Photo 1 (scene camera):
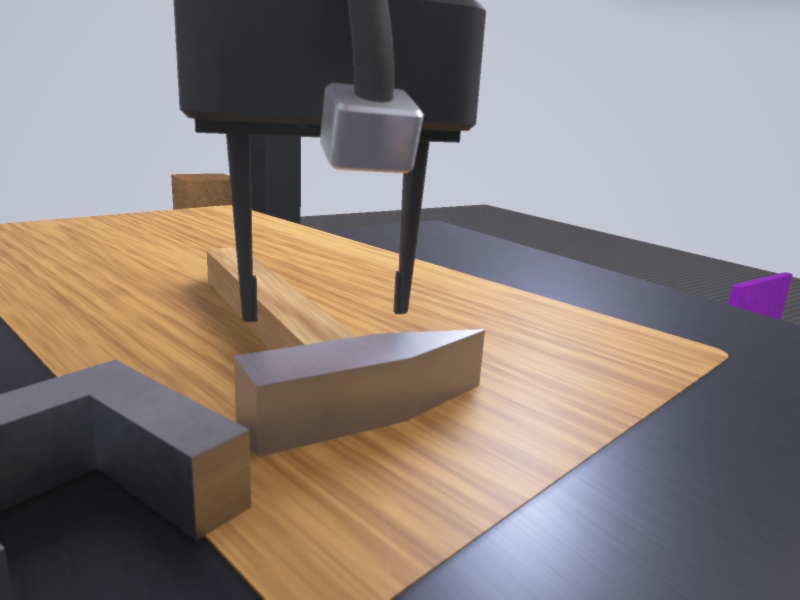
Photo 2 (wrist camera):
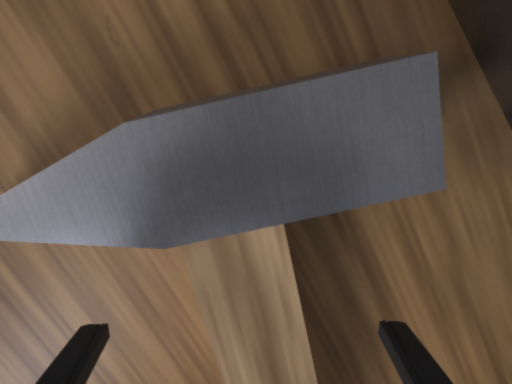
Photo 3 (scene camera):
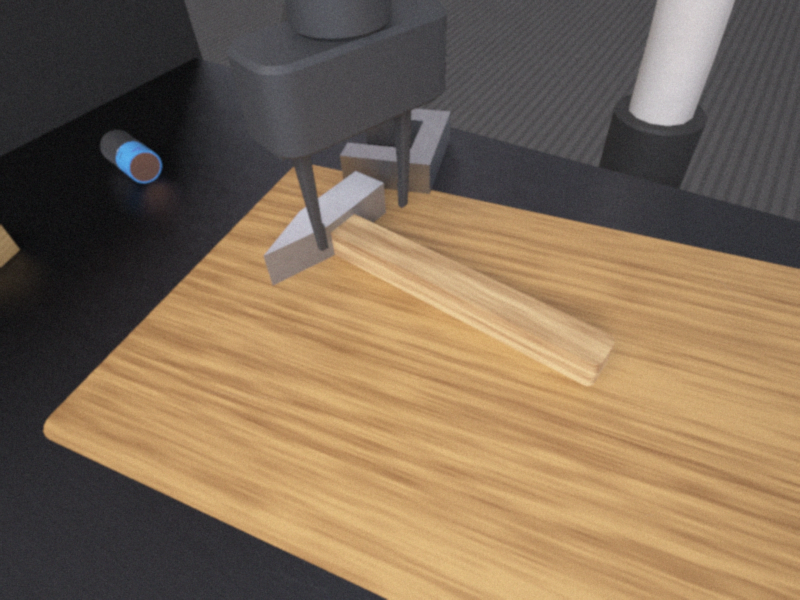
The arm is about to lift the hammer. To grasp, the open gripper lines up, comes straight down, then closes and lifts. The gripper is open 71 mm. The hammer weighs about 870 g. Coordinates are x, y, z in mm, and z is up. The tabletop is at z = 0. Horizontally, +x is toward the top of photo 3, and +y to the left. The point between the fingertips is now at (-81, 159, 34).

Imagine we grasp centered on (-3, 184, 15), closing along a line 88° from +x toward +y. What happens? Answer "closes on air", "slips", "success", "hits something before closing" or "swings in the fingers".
slips
